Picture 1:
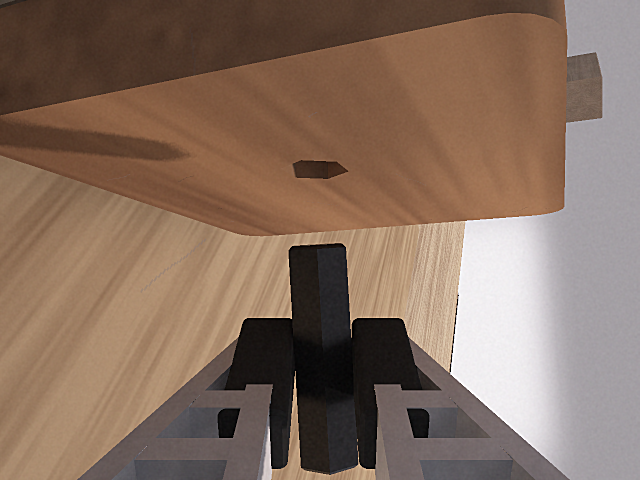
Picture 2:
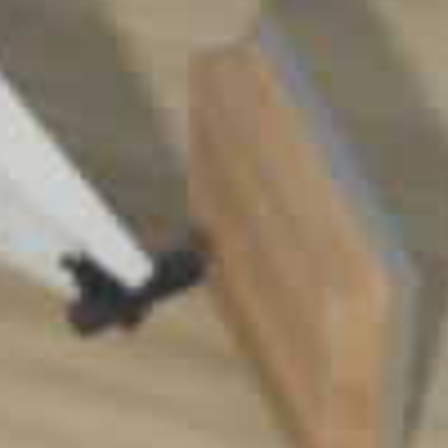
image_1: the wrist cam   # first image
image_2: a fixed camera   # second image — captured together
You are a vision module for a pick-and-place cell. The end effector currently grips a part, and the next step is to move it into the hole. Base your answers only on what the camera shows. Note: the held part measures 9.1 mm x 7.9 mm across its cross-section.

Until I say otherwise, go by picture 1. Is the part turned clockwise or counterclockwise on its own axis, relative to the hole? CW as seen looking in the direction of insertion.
Clockwise
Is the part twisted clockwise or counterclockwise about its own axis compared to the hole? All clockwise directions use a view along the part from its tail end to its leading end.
Clockwise
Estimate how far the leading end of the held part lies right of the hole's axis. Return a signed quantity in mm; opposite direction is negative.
0.3
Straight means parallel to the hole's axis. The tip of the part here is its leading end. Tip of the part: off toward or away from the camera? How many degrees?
Toward, 10.4°
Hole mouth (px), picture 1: (315, 170)
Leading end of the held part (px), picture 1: (317, 244)
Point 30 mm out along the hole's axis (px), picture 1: (314, 386)
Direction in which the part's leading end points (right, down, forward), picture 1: [-0.06, -1.00, 0.00]
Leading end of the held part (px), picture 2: (196, 262)
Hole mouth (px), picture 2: (242, 249)
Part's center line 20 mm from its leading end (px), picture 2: (116, 301)
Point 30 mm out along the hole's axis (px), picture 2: (111, 287)
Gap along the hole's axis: 10.8 mm
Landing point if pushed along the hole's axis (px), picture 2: (242, 248)
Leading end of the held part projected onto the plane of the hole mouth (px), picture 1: (317, 170)
